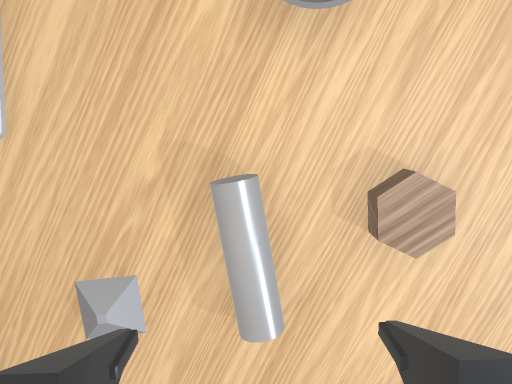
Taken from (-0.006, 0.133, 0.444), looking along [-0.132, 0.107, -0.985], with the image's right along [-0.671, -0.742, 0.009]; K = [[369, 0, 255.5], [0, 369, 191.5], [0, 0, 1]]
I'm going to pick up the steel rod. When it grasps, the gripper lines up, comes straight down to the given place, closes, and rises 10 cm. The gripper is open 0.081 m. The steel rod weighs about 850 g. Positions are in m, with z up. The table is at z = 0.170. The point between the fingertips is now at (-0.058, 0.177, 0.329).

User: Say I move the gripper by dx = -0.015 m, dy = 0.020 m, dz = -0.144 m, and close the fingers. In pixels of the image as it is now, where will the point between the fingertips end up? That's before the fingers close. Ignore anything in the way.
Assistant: (248, 255)

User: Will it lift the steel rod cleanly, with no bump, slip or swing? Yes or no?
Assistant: Yes
